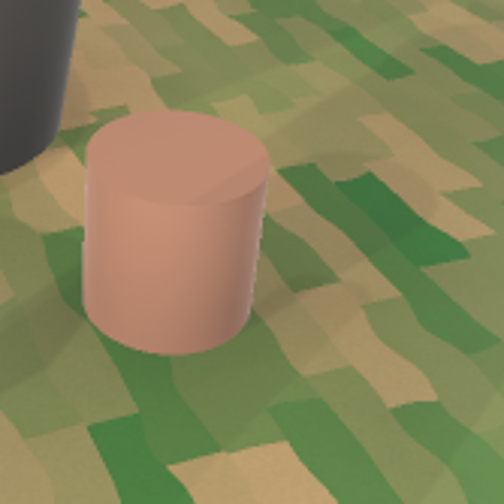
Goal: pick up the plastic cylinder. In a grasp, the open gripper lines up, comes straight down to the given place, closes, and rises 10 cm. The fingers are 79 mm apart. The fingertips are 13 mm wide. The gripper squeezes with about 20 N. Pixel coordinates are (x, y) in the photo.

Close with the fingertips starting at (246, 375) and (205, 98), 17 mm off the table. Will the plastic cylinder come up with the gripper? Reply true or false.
true
